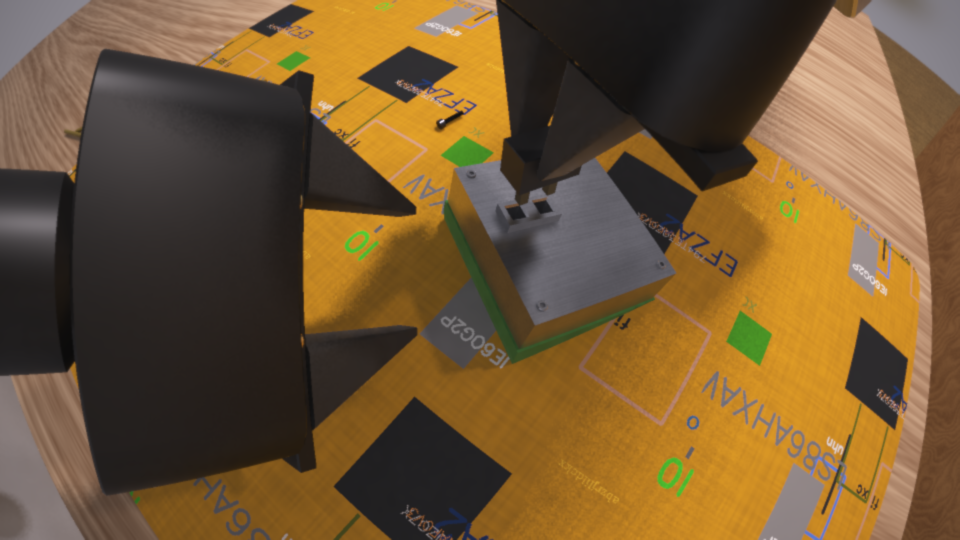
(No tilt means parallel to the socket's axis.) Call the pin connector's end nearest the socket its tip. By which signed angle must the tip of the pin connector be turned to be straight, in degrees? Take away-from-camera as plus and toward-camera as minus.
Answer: -3°

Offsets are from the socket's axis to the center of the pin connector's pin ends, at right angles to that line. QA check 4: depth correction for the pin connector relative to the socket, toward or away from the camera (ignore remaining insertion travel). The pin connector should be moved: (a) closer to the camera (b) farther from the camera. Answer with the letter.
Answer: a

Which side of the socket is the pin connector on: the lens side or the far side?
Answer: the far side

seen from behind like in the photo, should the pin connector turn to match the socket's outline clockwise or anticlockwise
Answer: clockwise

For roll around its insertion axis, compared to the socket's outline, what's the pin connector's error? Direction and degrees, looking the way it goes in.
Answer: Counterclockwise 4°

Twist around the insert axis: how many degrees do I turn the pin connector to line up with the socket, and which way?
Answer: 4°, clockwise

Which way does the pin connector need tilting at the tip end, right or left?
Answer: Left

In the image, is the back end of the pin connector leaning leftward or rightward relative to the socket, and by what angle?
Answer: Leftward, 7°
